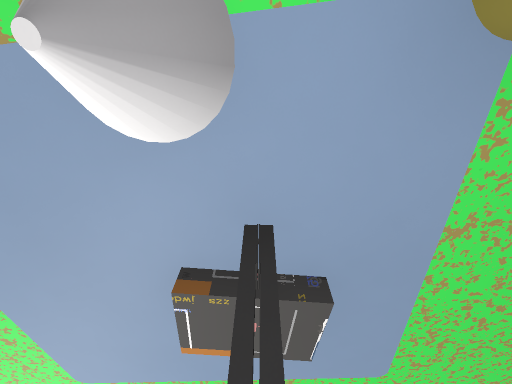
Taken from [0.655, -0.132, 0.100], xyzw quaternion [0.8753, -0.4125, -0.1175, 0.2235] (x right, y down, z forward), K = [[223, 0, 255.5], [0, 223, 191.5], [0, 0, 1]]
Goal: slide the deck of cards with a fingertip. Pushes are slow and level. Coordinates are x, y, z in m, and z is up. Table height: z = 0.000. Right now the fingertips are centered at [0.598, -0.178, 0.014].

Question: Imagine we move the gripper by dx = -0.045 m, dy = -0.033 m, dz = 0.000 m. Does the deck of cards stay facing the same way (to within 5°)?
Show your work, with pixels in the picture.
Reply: The push goes from [258, 236] to [252, 305].
In the picture, it goes mostly down.
The center of mass is at [250, 317]. Projected to the push's height, it's at [250, 323].
The push's line passes through the center of mass.
Pushing down, through the center of mass, slides it with almost no turn.
Answer: Yes.
